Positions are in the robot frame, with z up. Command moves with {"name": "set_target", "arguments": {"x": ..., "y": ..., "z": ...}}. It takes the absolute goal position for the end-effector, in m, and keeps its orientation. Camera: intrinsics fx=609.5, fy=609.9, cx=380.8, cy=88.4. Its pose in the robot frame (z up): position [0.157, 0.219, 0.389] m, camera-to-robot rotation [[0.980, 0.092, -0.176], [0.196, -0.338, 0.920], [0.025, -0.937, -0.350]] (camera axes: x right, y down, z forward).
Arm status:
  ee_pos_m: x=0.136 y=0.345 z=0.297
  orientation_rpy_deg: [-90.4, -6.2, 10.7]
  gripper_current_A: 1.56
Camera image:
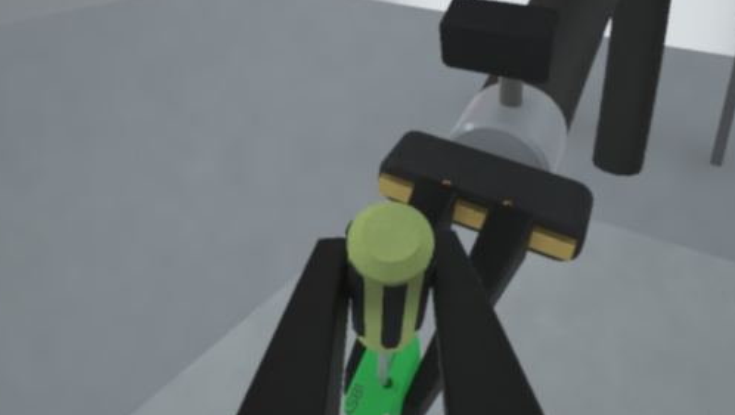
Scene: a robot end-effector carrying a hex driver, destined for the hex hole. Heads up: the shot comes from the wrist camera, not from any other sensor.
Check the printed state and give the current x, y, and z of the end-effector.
x=0.136 y=0.345 z=0.297
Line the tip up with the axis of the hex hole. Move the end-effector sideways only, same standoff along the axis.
{"name": "set_target", "arguments": {"x": 0.138, "y": 0.345, "z": 0.297}}
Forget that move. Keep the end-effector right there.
{"name": "set_target", "arguments": {"x": 0.136, "y": 0.345, "z": 0.297}}
